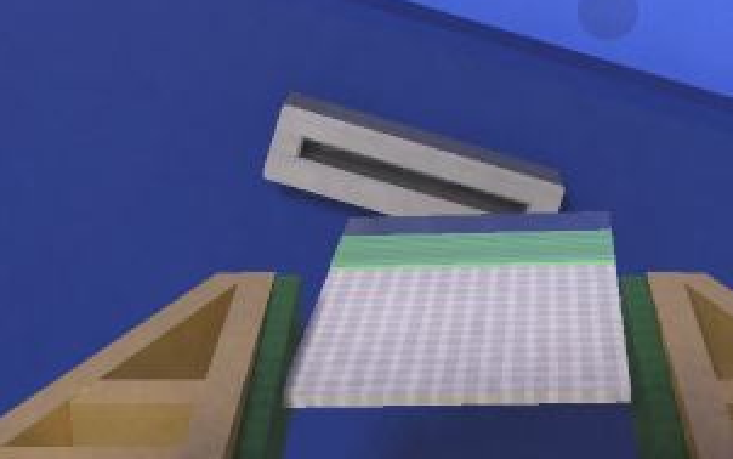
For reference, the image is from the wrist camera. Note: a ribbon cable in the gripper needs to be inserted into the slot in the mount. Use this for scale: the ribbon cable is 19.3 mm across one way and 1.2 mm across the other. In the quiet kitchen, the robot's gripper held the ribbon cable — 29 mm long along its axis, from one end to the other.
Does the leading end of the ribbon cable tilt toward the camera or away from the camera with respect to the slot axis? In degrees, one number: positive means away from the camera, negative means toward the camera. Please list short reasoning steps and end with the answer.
Leading end at (478, 222)
20 mm back along its center line: (463, 333)
If it were straight, that would be at (482, 339)
The difference has a component of 4.9 px toward the camera
At about 15.62 px/mm, that's 4.9 / 15.62 = 0.3 mm
Its tail end leans asin(0.3 / 20) = 1° that way, so its leading end points away from the camera
Answer: 1

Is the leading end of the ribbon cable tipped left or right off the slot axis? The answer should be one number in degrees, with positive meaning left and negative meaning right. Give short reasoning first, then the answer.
Leading end at (478, 222)
20 mm back along its center line: (463, 333)
If it were straight, that would be at (482, 339)
The difference has a component of 19.9 px left
At about 16.46 px/mm, that's 19.9 / 16.46 = 1.2 mm
Its tail end leans asin(1.2 / 20) = 3° that way, so its leading end points right
Answer: -3

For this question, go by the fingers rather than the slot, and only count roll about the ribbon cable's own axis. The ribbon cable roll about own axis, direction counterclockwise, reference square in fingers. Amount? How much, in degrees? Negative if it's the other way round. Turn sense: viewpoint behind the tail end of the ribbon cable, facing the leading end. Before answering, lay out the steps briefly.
Across its leading end, its midline runs from (349, 225) to (609, 218)
Square in the fingers, that would run from (349, 219) to (609, 224)
So it's rolled about 3° counterclockwise
Answer: 3

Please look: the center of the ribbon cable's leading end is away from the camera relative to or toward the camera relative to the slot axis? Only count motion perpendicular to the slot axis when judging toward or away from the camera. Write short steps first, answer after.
Leading end at (478, 222), slot at (413, 182)
Gap along the axis ≈ 14.5 mm
Pushed straight in, it lands at (476, 160)
Its miss has a component of 23.7 px toward the camera
Scale that way ≈ 11.43 px/mm
Offset = 23.7 / 11.43 = 2.1 mm
Answer: Toward

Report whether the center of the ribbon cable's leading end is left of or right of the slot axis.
Right

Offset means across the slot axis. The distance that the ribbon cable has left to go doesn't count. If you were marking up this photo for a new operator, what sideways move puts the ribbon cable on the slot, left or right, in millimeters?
Left, 5.3 mm

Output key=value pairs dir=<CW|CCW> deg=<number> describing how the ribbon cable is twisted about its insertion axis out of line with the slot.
dir=CCW deg=20

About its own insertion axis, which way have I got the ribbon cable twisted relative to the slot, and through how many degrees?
Counterclockwise, through 20 degrees.

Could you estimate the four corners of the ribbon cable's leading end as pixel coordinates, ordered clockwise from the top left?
(349, 217), (609, 211), (609, 226), (350, 232)

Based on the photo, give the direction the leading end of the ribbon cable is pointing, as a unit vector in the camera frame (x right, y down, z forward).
[0.06, -0.12, 0.99]
